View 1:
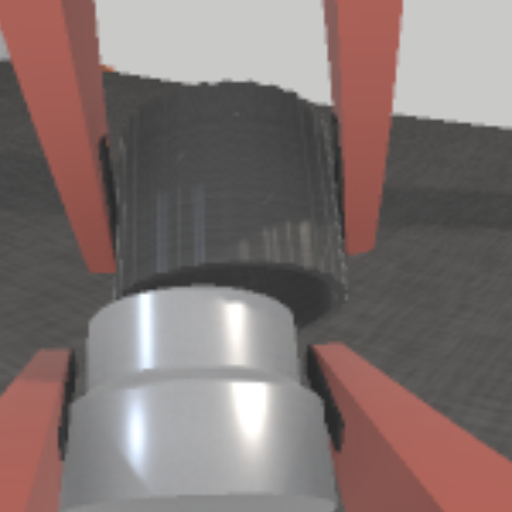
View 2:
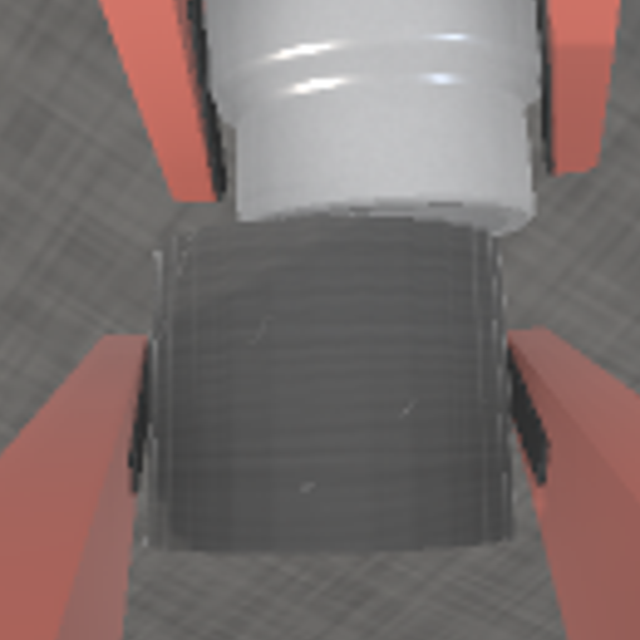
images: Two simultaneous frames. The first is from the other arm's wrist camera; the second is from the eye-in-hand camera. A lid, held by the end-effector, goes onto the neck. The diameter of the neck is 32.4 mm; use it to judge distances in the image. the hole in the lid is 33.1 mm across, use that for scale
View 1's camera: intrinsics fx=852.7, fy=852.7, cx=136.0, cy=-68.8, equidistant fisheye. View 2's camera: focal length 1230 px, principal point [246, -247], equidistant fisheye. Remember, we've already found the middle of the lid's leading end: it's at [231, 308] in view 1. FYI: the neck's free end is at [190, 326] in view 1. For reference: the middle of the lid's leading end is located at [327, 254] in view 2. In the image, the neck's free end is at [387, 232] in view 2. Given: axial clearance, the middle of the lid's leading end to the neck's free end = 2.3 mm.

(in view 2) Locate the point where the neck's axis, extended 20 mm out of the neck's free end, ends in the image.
[396, 412]
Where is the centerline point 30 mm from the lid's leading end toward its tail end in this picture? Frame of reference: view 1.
[224, 151]
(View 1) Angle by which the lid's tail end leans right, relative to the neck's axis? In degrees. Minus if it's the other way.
1
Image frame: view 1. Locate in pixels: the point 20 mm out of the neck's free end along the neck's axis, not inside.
[186, 219]
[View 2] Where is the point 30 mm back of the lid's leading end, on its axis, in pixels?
[331, 528]
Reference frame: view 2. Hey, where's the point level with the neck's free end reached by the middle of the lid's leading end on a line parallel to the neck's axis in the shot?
[326, 233]
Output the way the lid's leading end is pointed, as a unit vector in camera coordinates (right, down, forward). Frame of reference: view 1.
[-0.02, 0.69, -0.73]
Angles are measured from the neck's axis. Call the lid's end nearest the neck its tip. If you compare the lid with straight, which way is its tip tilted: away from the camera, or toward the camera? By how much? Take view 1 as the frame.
Away from the camera, 2 degrees
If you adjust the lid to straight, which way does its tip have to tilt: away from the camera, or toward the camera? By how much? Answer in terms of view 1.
Toward the camera, 2 degrees
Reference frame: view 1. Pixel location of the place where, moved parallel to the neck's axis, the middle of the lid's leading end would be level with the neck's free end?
[232, 320]
